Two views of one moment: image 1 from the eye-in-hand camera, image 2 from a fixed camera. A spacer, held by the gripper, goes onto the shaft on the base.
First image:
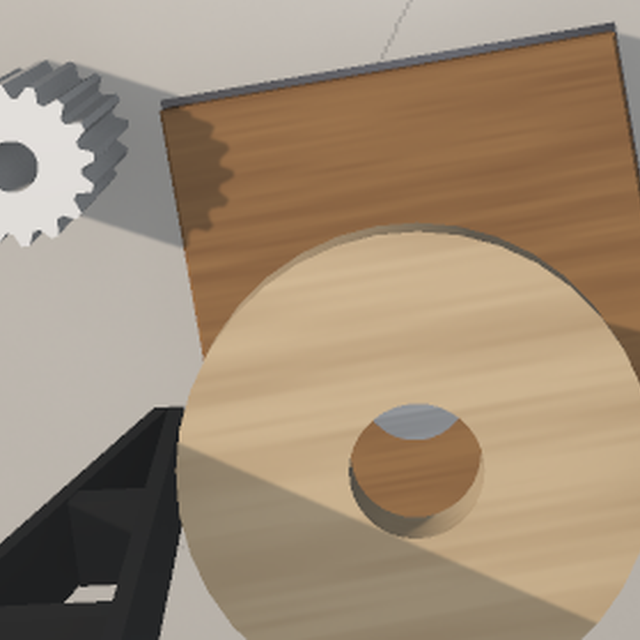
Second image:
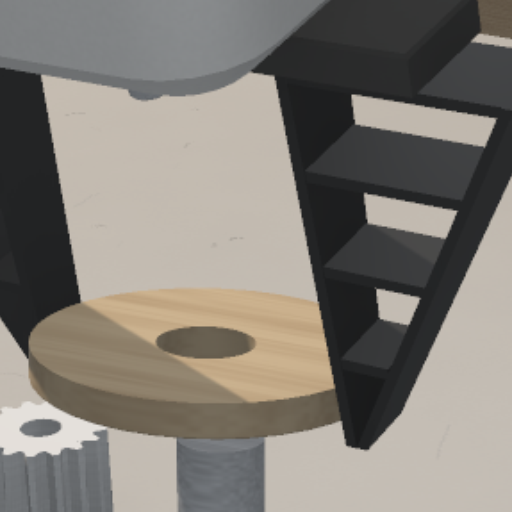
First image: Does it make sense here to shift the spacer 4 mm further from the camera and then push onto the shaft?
Not yet. That move goes the wrong way. Shift the spacer 4 mm nearer to the camera. Then push it straight on.
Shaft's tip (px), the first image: (414, 386)
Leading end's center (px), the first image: (416, 452)
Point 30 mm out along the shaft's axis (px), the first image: (410, 499)
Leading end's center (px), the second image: (205, 377)
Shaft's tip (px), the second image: (220, 437)
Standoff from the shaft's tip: 10 mm
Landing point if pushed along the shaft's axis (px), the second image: (206, 445)
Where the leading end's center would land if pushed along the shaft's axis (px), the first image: (417, 419)
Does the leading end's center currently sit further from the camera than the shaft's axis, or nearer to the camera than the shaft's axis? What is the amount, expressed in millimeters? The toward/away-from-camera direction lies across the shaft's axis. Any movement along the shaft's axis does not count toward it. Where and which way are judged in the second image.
3 mm nearer
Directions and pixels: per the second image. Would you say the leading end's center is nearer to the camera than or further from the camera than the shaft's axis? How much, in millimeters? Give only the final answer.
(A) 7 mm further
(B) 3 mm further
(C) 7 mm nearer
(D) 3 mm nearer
D
